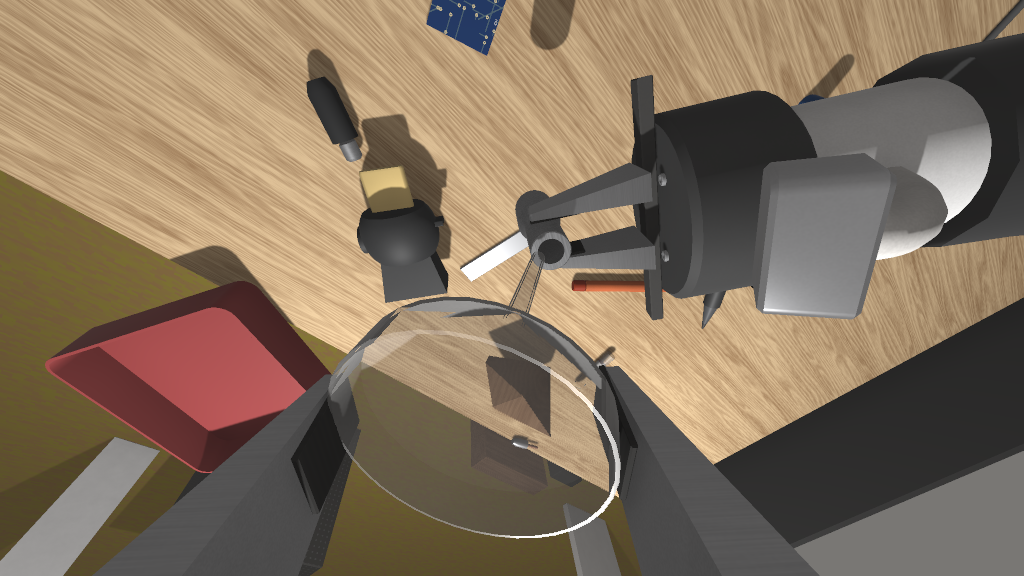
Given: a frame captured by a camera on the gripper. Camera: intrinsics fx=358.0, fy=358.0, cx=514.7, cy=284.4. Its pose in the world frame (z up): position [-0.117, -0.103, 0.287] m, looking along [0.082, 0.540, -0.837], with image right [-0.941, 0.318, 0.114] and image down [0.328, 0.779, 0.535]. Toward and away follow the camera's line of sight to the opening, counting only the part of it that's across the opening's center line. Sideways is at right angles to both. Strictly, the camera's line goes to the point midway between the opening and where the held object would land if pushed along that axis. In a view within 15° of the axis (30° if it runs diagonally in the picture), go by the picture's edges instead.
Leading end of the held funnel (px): (538, 257)
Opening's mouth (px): (551, 251)
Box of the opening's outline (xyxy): [537, 238, 564, 263]
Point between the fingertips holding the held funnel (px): (476, 393)
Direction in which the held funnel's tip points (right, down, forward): [0.21, -0.48, 0.85]
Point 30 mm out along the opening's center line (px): (563, 281)
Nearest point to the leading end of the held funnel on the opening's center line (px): (553, 256)

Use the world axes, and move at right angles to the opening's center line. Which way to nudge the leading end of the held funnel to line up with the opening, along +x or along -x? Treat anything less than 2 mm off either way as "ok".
-x

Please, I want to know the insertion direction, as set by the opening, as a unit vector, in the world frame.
[-0.02, 0.14, -0.99]

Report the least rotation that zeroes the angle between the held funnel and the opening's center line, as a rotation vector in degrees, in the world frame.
[-1, -15, -2]

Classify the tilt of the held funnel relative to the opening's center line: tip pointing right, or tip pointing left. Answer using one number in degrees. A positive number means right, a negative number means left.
15
